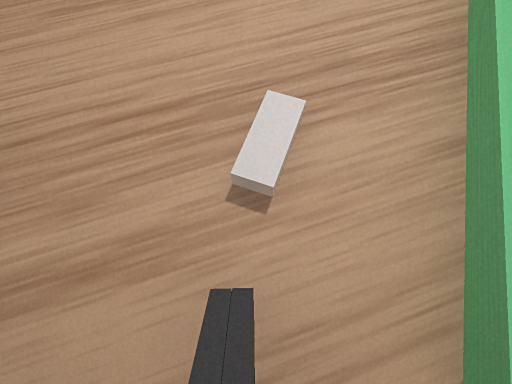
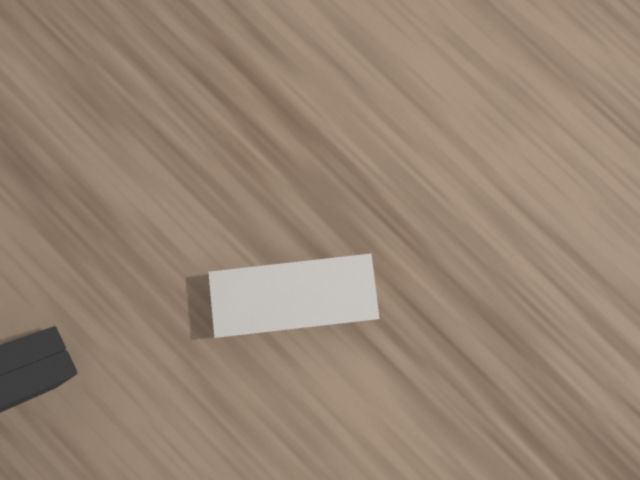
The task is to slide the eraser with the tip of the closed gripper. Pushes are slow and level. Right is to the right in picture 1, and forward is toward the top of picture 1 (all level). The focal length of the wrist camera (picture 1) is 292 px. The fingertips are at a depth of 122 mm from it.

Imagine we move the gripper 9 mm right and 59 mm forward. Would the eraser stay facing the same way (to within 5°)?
Yes.

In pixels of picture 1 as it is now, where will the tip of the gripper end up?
[254, 177]

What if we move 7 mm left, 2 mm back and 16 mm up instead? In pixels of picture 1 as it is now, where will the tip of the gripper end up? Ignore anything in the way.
[208, 308]
